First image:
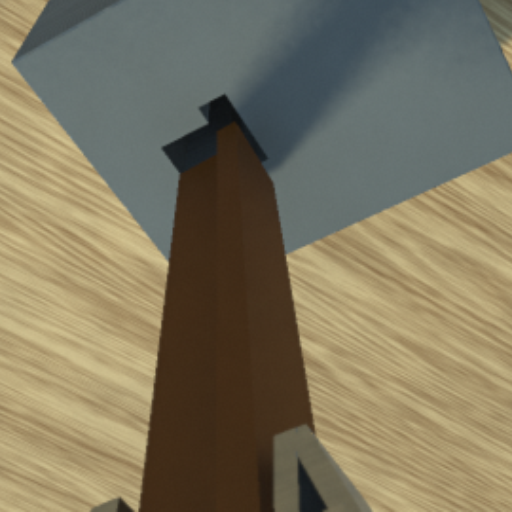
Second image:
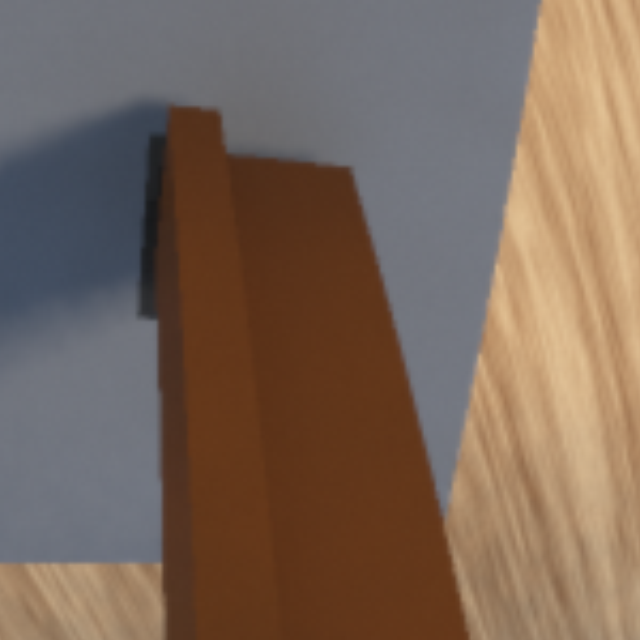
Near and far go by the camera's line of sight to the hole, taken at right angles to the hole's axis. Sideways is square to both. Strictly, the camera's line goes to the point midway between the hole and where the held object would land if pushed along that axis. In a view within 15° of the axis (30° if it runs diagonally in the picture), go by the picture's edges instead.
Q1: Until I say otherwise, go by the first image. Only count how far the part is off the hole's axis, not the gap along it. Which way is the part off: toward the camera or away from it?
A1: Away from the camera, 4.0 mm.
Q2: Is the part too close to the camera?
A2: No.
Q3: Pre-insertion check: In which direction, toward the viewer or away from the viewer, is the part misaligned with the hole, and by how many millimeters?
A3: Away from the viewer, 4.0 mm
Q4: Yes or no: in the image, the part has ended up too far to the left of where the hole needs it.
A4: No
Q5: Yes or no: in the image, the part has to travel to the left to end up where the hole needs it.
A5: Yes
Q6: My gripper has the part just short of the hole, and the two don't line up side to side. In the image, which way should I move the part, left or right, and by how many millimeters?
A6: Left, 2.6 mm
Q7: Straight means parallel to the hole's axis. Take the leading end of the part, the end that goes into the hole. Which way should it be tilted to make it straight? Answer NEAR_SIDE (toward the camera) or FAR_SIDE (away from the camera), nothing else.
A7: NEAR_SIDE
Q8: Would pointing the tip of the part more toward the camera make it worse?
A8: No
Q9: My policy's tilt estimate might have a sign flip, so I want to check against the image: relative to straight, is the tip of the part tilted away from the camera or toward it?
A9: The tip is tilted away from the camera.
